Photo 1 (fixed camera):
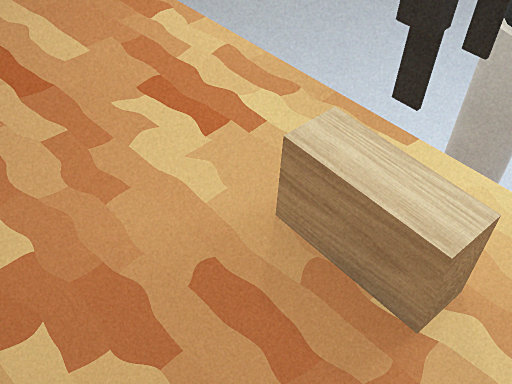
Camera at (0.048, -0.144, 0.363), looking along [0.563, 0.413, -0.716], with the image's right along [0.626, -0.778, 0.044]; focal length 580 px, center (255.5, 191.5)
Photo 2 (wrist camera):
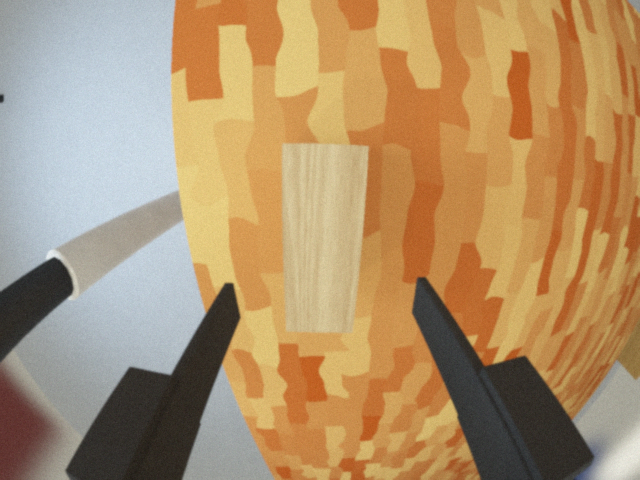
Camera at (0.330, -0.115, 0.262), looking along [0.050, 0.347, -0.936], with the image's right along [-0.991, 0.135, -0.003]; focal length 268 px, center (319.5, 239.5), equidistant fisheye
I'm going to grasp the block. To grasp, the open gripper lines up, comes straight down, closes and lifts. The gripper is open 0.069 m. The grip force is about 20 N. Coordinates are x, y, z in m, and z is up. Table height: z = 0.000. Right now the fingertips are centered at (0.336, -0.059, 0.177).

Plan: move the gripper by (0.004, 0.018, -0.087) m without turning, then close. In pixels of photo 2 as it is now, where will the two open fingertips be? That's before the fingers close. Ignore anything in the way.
(272, 255) and (370, 252)

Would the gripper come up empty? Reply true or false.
true

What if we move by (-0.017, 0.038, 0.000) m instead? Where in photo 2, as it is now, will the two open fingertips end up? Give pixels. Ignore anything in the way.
(297, 365) and (442, 354)

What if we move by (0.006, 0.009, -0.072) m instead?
(262, 251) and (369, 248)

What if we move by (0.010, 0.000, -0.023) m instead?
(231, 275) and (378, 272)

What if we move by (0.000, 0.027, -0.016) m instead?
(261, 327) and (402, 323)
